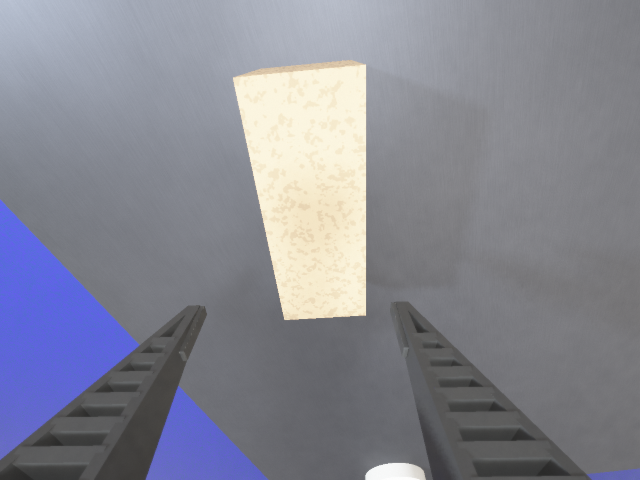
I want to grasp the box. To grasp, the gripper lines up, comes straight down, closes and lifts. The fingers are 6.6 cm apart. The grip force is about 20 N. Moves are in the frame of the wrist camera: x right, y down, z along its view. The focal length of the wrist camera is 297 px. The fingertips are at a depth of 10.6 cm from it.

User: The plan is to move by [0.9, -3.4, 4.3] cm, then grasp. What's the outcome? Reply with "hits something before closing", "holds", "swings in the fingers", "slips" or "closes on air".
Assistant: holds
